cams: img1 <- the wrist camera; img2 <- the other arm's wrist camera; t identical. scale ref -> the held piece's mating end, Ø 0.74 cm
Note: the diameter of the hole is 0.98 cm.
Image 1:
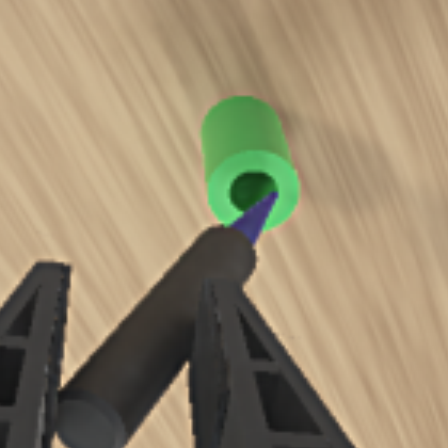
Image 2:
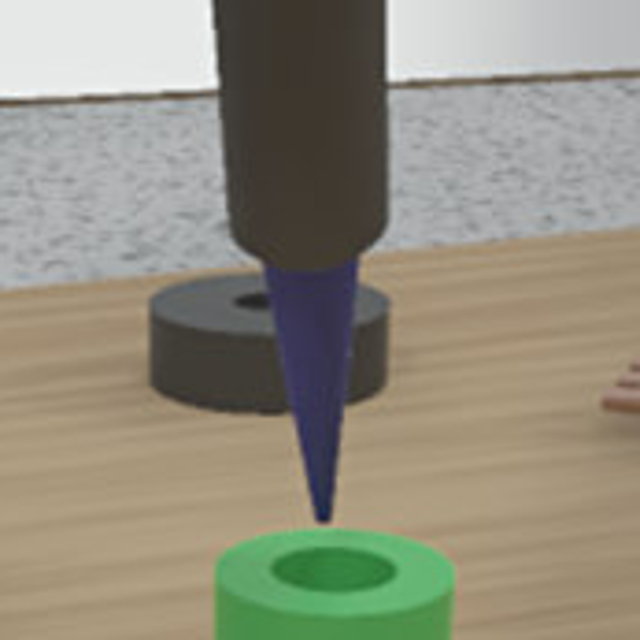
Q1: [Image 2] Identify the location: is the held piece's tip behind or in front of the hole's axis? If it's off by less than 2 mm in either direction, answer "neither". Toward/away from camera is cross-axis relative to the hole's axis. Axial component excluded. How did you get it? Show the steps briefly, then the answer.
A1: Image 2: leading end at (323, 518), hole at (334, 569)
Image 1: leading end at (274, 194), hole at (253, 192)
Let g be the gap along the axis, d the offset away from image 2's camera, and s the offset to the right in image 2
s ≈ -0.9 mm
In image 2 it looks 3.9 mm out along the axis: 0.93 g + 0.36 d = 3.9
In image 1 it looks 4.0 mm across the axis (right is positive): 0.98 d - 0.21 s = 4.0
Solving: g = 2.7 mm, d = 3.9 mm
=> Behind

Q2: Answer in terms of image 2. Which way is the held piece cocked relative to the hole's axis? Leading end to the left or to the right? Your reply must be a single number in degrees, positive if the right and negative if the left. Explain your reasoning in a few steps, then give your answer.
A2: Leading end at (323, 518)
30 mm back along its center line: (307, 195)
If it were straight, that would be at (335, 123)
The difference has a component of 24.4 px to the left
At about 14.37 px/mm, that's 24.4 / 14.37 = 1.7 mm
Its rear end leans asin(1.7 / 30) = 3° that way, so its leading end points to the right
=> 3

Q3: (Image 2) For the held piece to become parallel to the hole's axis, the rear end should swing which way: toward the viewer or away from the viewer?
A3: Away
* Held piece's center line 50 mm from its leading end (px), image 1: (176, 315)
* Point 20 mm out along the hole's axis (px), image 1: (263, 242)
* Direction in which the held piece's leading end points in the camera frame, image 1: [0.42, -0.48, 0.77]
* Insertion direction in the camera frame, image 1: [0.02, -0.56, 0.83]
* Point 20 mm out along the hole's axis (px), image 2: (342, 311)
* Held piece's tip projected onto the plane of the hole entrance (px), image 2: (322, 551)
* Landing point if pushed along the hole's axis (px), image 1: (273, 188)

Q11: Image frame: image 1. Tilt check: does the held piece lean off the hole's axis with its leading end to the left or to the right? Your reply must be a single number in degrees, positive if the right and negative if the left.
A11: 22

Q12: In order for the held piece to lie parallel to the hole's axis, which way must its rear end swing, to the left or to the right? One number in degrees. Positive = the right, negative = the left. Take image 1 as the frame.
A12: 22
